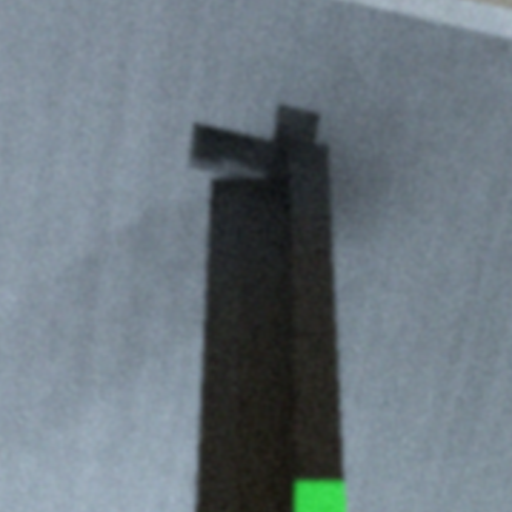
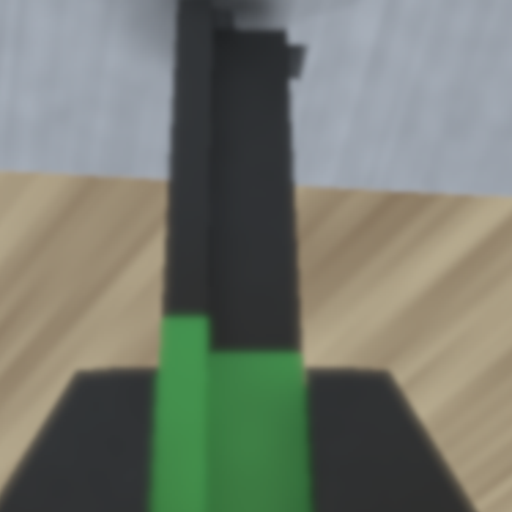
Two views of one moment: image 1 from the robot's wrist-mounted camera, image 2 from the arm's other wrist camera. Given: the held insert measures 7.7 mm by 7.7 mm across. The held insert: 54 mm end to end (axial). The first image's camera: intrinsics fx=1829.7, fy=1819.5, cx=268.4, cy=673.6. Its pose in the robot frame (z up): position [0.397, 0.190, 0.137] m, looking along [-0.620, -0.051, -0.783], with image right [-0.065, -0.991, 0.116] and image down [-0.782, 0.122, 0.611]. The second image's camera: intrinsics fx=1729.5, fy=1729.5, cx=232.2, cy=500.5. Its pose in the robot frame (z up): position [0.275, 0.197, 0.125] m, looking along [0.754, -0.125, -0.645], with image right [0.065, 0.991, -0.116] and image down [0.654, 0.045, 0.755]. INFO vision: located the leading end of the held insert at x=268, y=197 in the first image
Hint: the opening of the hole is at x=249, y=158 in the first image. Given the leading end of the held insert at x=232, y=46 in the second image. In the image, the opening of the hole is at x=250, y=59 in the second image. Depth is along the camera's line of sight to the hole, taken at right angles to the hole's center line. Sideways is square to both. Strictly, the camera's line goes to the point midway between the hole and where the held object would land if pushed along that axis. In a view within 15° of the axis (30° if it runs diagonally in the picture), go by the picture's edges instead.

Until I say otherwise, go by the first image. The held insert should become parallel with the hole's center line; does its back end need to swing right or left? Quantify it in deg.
left, 10°
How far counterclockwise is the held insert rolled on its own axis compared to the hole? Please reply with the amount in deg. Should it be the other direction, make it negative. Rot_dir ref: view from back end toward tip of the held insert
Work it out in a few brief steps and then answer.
Across its tip, its midline runs from x=210, y=197 to x=326, y=197
Matched to the hole, that would run from x=211, y=187 to x=325, y=206
So it's rolled about 10° counterclockwise
Final answer: 10
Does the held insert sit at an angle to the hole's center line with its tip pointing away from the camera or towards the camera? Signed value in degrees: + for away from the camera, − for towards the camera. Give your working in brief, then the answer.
Tip at x=268, y=197
30 mm back along its center line: x=268, y=469
If it were straight, that would be at x=193, y=398
The difference has a component of 43.1 px away from the camera
At about 16.17 px/mm, that's 43.1 / 16.17 = 2.7 mm
Its back end leans asin(2.7 / 30) = 5° that way, so its tip points towards the camera
Final answer: -5
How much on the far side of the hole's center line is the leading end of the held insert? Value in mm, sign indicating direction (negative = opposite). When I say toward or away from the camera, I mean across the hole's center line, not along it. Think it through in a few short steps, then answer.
The first image: tip at x=268, y=197, hole at x=249, y=158
The second image: tip at x=232, y=46, hole at x=250, y=59
Let g be the gap along the axis, d the offset away from the first image's camera, and s the offset to the right in the first image
s ≈ 2.1 mm
In the first image it looks 1.8 mm out along the axis: 0.36 g + 0.93 d - 0.02 s = 1.8
In the second image it looks -1.1 mm out along the axis: 0.62 g - 0.66 d - 0.41 s = -1.1
Solving: g = 1.2 mm, d = 1.5 mm
Final answer: 1.5
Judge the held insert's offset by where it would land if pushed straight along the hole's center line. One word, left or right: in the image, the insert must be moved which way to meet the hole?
left
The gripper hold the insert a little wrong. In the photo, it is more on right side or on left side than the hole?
Right side
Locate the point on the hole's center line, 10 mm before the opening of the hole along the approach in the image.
x=226, y=213
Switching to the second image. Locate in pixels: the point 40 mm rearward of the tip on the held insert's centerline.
x=232, y=419
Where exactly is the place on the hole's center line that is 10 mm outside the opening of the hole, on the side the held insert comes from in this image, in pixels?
x=271, y=150
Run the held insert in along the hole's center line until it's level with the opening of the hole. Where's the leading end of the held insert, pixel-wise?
x=230, y=35
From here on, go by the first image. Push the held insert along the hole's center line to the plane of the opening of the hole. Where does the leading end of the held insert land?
x=271, y=190
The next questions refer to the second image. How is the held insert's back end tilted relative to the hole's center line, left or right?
left
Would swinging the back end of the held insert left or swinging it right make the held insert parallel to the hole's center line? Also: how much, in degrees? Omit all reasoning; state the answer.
right, 6°
